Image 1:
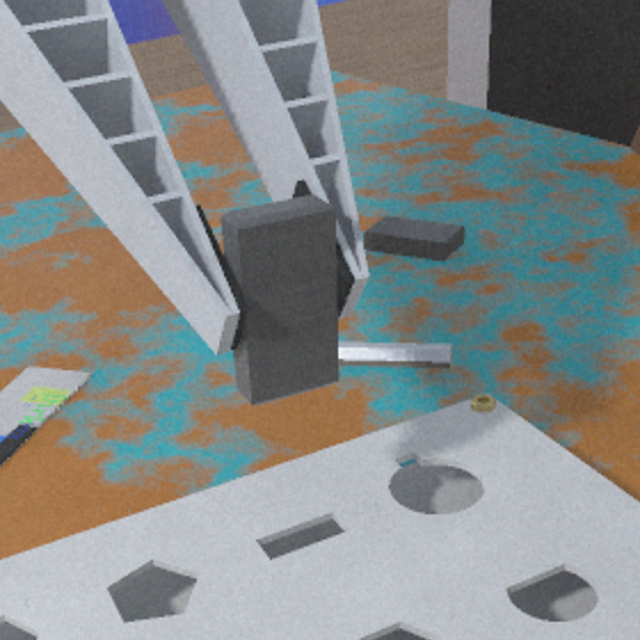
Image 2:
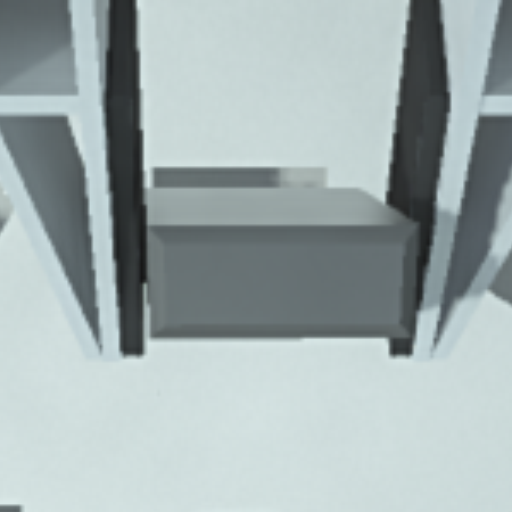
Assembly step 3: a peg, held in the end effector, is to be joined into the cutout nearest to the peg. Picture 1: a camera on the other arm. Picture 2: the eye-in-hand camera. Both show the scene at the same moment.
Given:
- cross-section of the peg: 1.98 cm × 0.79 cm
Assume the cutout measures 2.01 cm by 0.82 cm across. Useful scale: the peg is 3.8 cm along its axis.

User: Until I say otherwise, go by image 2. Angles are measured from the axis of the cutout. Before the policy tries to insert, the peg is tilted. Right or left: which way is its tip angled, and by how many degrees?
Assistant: Left, 2 degrees
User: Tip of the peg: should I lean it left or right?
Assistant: Right.
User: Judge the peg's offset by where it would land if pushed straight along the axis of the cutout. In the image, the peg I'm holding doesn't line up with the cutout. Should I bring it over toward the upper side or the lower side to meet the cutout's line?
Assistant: lower
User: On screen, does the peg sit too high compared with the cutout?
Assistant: Yes
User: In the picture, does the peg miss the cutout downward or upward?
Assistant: It misses upward in the picture.
